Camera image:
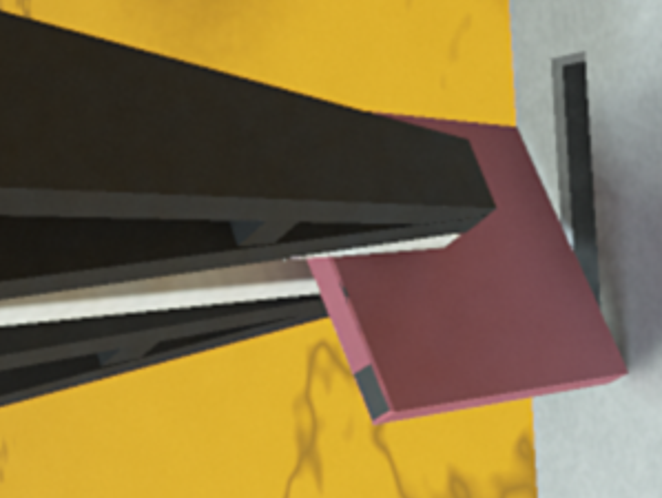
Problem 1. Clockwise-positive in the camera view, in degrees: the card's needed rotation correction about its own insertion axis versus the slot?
25°

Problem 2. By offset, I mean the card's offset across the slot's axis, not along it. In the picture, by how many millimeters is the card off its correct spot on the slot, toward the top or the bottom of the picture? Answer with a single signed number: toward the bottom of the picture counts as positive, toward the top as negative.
+3.9 mm

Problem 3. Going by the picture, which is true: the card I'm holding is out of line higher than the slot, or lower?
lower

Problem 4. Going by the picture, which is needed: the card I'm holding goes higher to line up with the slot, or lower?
higher

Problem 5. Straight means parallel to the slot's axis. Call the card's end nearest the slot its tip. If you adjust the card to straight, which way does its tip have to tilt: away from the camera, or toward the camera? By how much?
Toward the camera, 21 degrees

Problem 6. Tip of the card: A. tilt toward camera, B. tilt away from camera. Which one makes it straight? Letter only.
A

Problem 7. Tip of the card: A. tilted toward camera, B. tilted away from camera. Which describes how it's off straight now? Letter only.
B
